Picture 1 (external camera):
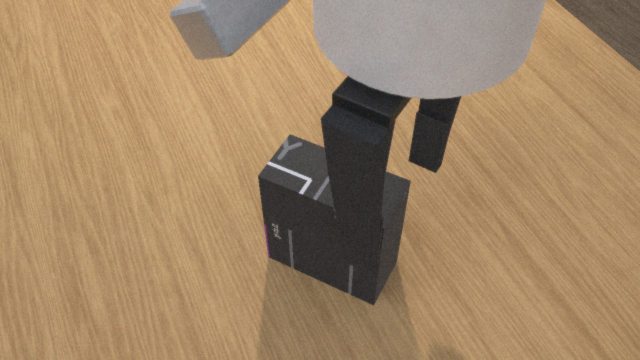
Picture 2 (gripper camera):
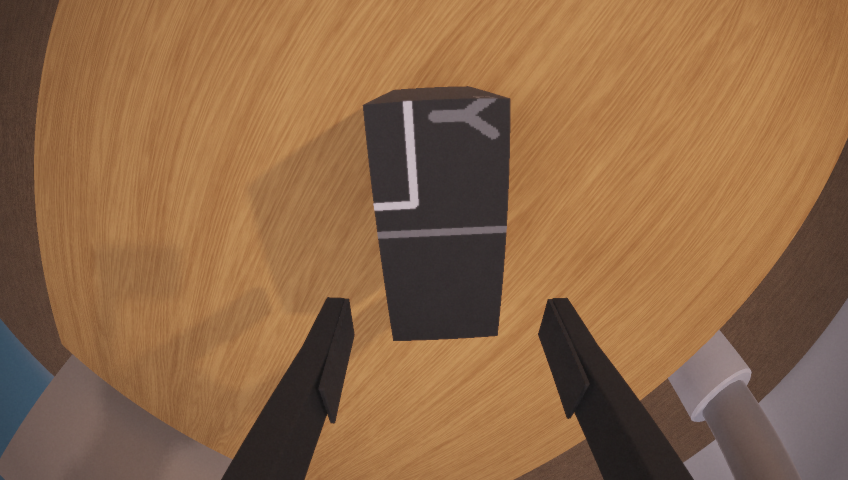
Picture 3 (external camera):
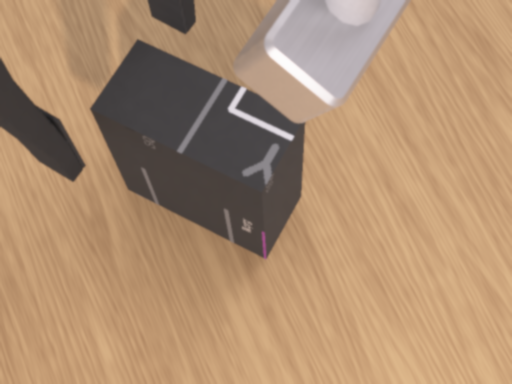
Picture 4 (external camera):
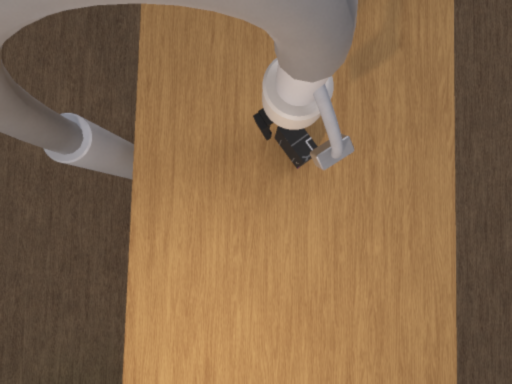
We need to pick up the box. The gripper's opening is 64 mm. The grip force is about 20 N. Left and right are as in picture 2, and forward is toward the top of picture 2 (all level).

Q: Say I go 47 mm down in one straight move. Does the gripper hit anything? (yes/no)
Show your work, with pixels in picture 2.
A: Path of the gripper's tip: (449, 319) to (443, 248)
Height above the table: 70 mm to 23 mm
Nothing is in the way.
Answer: no
